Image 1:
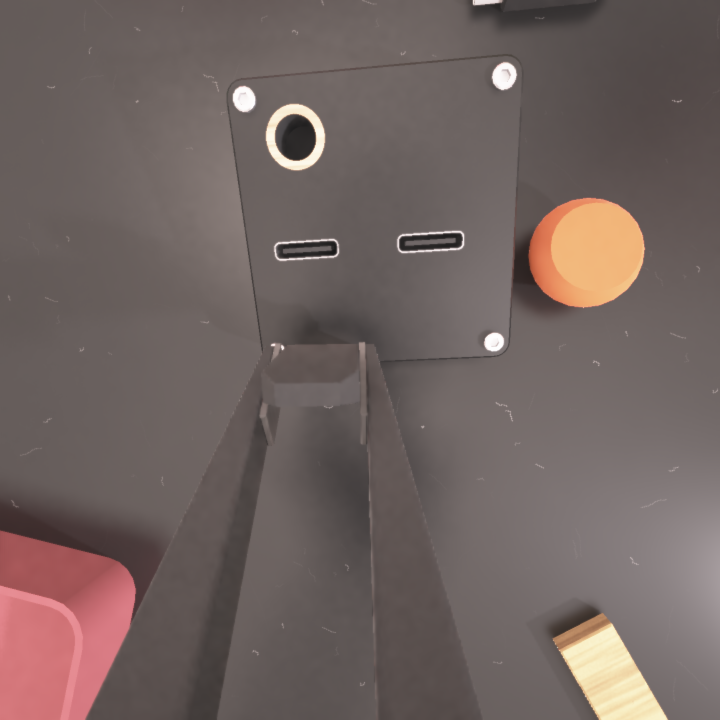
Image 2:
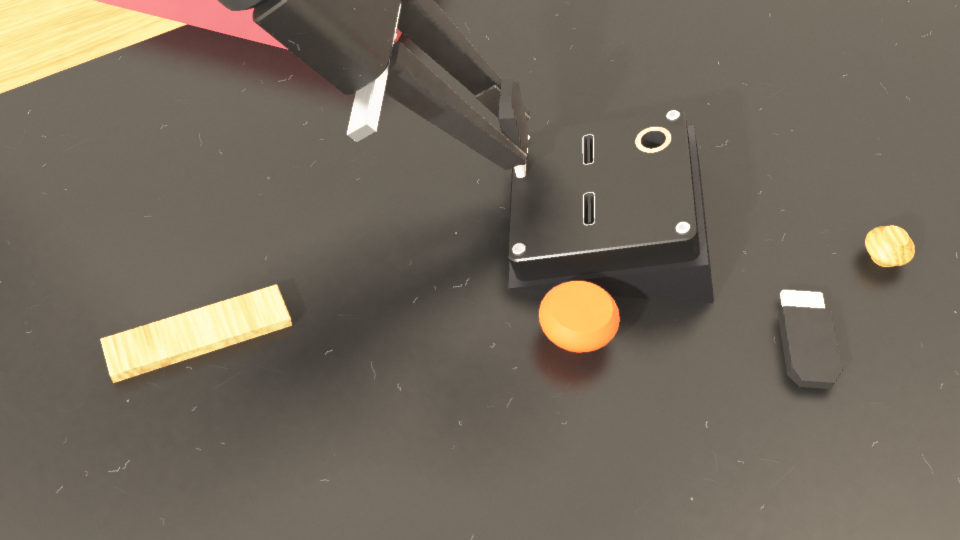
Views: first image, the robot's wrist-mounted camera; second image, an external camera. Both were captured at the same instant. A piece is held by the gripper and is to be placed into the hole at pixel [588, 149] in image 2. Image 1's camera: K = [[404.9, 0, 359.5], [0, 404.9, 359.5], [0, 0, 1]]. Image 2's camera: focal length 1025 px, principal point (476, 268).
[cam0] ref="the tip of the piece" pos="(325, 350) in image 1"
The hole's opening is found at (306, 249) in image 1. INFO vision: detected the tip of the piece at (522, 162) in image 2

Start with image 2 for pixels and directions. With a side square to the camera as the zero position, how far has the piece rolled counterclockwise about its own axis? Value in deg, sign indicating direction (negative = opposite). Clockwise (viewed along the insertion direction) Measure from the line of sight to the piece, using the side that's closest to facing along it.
-13

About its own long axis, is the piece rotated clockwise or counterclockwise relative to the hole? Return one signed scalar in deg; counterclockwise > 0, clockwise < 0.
-3

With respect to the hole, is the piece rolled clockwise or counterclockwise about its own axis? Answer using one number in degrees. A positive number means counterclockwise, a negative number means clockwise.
-3

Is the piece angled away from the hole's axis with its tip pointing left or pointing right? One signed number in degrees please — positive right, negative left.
-4

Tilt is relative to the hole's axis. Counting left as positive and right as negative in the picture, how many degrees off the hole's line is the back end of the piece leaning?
-4°

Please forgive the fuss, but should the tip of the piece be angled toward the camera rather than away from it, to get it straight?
Yes

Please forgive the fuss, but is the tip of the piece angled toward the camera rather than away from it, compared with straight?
No

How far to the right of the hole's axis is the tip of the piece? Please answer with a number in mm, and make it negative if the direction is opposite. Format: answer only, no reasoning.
-31.3
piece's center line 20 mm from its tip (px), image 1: (319, 364)
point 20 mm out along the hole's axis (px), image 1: (292, 253)
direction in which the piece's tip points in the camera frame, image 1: [0.00, -0.21, 0.98]
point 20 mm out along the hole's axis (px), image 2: (580, 118)
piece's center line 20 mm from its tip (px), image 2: (515, 133)
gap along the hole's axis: 0.8 mm
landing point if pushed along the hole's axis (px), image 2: (522, 163)
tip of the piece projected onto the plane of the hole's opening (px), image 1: (326, 349)

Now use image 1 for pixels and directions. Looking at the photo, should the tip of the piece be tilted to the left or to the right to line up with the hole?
To the right.

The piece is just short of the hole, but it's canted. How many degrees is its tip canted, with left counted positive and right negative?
+3°
